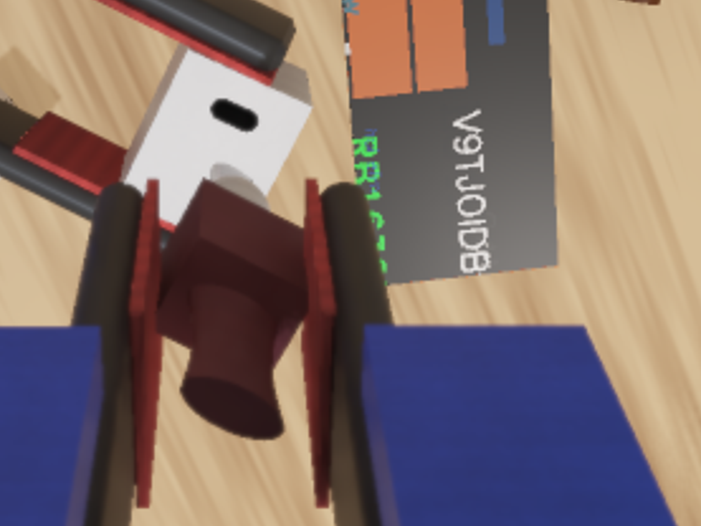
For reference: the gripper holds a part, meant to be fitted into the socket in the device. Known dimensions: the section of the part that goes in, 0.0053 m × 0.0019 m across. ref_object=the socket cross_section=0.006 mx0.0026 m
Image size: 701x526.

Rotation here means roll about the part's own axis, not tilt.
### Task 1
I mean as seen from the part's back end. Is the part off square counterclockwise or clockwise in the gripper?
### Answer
clockwise
